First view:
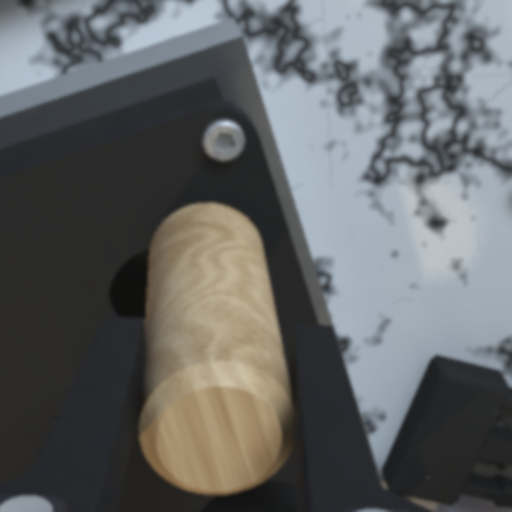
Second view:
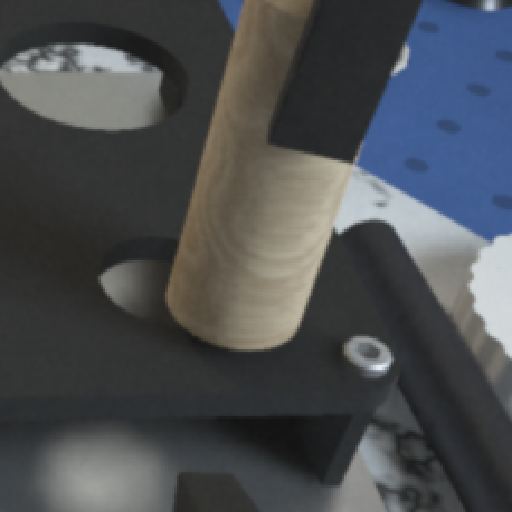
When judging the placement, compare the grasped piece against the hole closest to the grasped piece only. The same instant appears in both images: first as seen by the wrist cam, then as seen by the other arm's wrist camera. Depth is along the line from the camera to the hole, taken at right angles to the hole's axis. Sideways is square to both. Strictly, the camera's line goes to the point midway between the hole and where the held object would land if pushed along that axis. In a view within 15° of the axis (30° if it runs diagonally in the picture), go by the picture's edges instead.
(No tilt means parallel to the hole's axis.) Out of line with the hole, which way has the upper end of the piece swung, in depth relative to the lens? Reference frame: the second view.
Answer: Away from the lens
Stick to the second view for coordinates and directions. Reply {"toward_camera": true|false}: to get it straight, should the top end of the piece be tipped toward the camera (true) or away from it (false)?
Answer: {"toward_camera": true}
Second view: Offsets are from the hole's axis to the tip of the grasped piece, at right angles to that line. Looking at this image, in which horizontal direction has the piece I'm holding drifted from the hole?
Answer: To the right.
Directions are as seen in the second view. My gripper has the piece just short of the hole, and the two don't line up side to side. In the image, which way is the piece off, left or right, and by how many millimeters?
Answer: Right, 10 mm
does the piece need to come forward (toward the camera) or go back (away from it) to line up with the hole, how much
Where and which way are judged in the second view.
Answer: back, 5 mm
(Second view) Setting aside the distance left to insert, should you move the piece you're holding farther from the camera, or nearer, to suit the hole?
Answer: Farther
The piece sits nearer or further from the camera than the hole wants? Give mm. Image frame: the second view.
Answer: Nearer, 5 mm.
